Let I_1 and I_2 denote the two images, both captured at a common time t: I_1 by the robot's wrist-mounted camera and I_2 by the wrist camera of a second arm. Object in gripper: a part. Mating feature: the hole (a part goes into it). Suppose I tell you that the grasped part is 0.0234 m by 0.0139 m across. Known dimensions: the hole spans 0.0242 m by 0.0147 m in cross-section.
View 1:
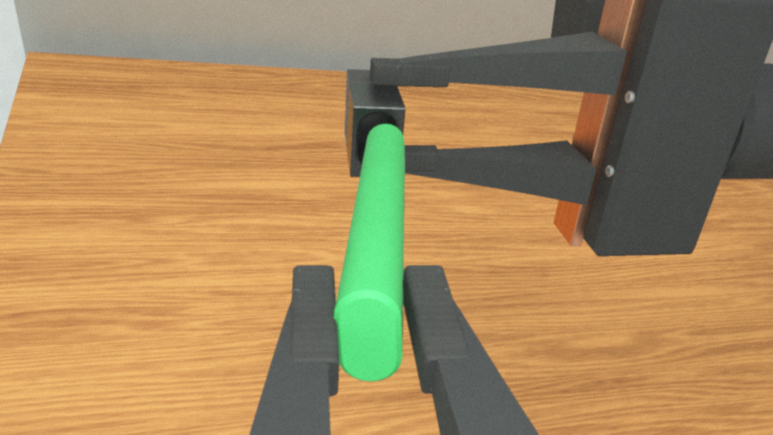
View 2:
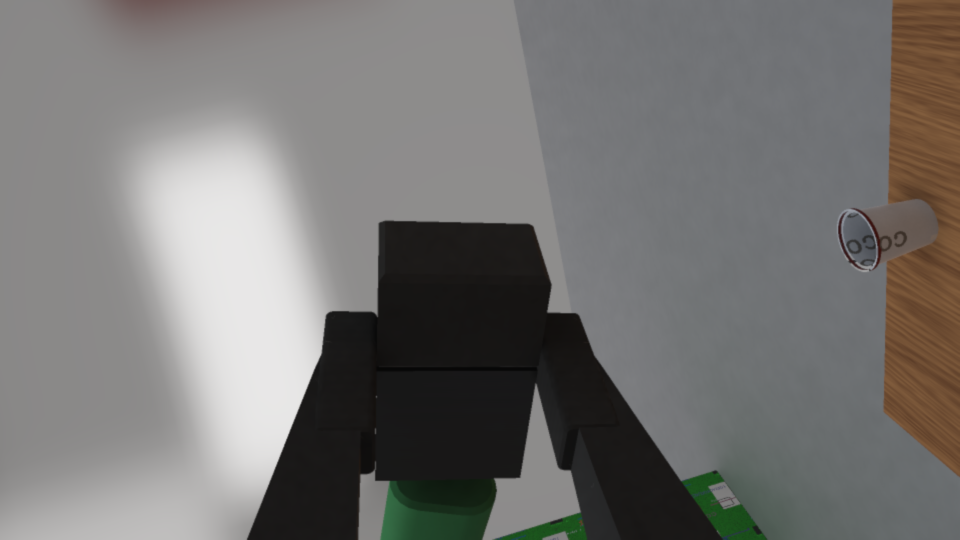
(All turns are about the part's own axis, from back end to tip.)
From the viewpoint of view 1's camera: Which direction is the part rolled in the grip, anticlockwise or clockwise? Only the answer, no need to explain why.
anticlockwise

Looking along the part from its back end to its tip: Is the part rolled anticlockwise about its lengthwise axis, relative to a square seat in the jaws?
yes

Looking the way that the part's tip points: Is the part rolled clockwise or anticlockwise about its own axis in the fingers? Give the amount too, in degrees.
6° anticlockwise
